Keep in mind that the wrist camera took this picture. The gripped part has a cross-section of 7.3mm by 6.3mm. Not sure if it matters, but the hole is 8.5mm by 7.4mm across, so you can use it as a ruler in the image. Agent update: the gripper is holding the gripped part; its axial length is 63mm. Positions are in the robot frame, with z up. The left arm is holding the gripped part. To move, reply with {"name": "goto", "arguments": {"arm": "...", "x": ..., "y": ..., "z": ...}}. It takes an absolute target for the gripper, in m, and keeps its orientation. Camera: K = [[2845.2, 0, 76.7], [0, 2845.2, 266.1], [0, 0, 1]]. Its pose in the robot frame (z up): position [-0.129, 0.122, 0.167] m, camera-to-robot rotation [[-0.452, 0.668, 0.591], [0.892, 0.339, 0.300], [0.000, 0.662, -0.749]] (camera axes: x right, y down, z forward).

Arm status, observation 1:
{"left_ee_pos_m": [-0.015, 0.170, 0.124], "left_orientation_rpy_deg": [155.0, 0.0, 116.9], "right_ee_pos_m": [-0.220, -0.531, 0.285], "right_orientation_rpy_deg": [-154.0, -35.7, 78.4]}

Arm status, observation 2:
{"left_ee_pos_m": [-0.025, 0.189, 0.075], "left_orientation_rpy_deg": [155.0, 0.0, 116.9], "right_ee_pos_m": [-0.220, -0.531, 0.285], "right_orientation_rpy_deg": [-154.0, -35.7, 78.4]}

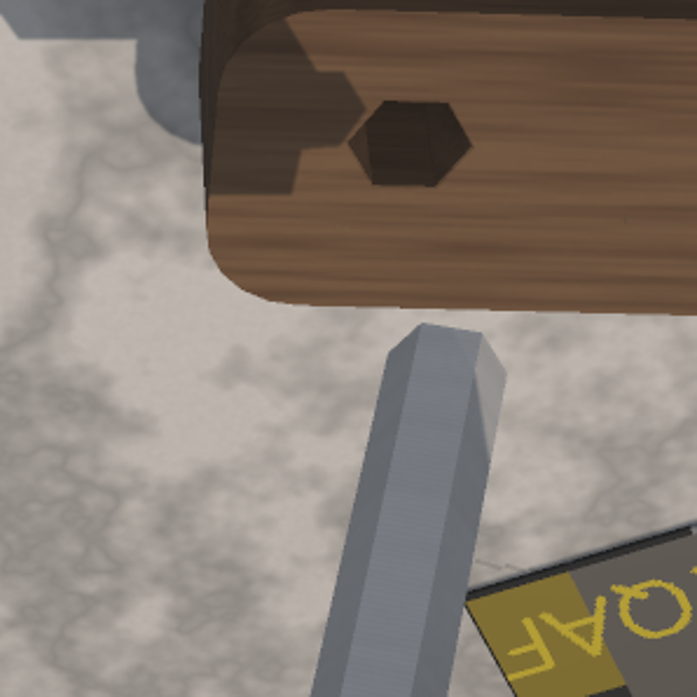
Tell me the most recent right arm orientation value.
[-154.0, -35.7, 78.4]
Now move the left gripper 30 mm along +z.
{"name": "goto", "arguments": {"arm": "left", "x": -0.025, "y": 0.189, "z": 0.105}}
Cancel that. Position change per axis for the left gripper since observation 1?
[-0.010, 0.019, -0.049]
